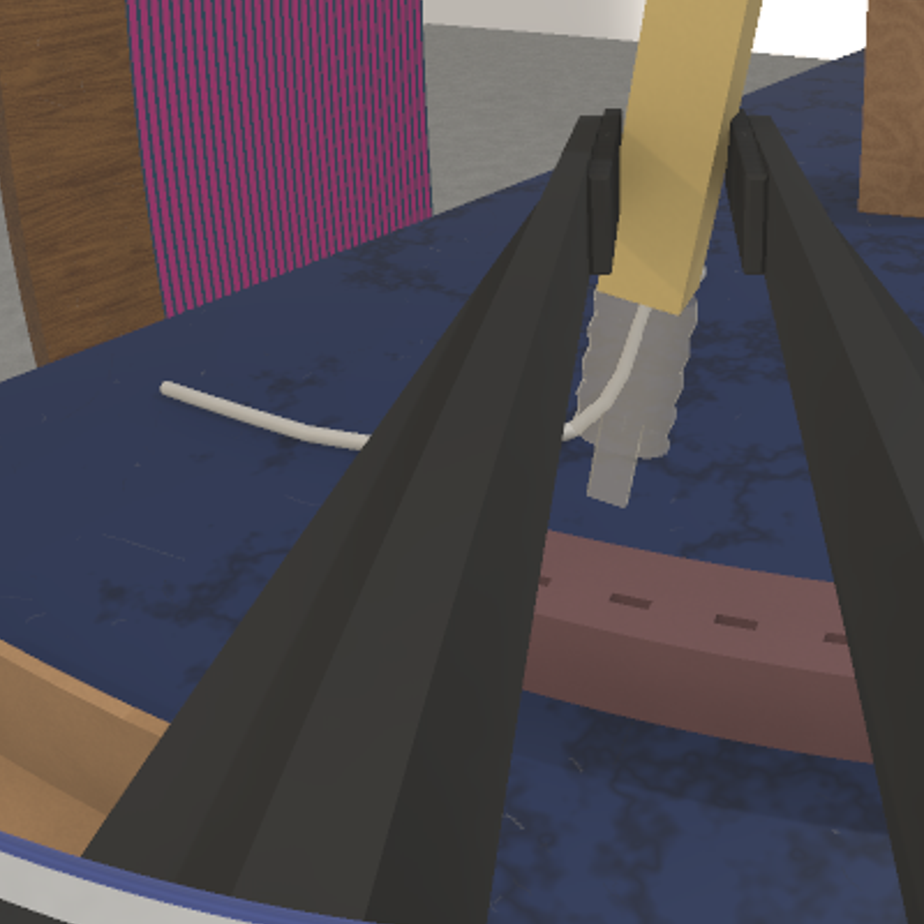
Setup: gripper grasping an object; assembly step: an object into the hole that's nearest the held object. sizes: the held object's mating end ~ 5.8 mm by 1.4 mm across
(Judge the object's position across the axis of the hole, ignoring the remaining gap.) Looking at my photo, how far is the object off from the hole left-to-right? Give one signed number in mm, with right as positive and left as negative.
-3 mm
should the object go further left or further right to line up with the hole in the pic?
further right
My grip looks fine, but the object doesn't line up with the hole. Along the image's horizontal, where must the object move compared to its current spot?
To the right of it.
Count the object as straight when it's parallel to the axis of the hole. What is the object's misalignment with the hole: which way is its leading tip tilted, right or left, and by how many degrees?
Left, 10 degrees
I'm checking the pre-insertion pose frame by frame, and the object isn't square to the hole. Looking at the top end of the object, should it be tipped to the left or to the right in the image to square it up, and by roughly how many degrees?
To the left, about 10°
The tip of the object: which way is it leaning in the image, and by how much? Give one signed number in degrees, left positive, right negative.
10°
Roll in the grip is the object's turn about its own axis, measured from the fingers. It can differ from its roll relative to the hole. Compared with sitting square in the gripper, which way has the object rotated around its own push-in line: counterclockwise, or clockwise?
It has rotated clockwise, by 17 degrees.
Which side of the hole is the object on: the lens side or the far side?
the lens side
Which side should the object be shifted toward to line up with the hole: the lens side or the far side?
the far side
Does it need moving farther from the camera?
Yes.
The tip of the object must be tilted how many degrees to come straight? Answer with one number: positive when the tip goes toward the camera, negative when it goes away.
+4°
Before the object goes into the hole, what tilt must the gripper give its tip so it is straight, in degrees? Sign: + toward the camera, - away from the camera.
+4°
